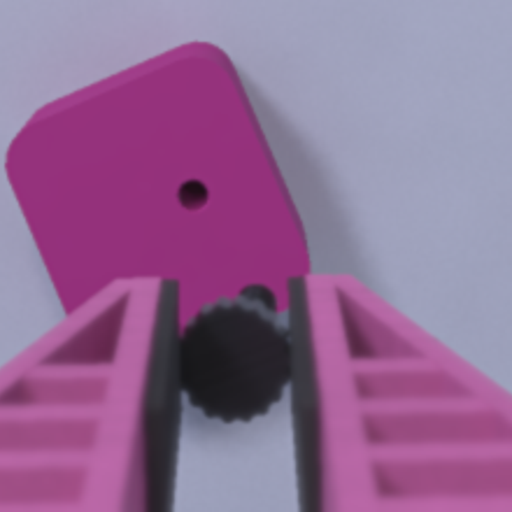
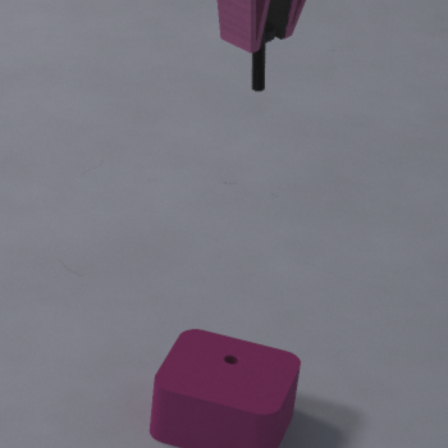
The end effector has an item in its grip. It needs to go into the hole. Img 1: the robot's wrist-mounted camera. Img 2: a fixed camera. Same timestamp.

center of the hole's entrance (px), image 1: (193, 195)
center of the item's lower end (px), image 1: (257, 303)
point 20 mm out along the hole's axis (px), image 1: (188, 227)
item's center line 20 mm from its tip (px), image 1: (232, 363)
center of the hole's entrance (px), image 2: (231, 359)
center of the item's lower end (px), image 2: (258, 88)
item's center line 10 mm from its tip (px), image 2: (258, 58)
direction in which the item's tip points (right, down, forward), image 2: [0.03, 0.82, 0.58]
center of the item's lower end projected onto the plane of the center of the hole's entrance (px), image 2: (228, 337)
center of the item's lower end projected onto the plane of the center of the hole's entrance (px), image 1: (252, 136)

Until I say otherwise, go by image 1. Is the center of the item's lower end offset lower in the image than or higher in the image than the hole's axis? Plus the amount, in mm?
higher, 8.9 mm

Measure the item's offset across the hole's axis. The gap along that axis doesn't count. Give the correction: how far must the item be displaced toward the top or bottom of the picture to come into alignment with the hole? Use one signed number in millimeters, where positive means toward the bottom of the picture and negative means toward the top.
+8.9 mm

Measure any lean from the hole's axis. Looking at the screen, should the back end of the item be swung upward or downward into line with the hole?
downward

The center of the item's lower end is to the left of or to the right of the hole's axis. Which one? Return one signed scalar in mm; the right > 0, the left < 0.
8.8

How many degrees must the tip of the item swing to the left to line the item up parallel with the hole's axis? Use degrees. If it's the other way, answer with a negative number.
6

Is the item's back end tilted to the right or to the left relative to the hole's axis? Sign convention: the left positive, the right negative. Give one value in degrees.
6
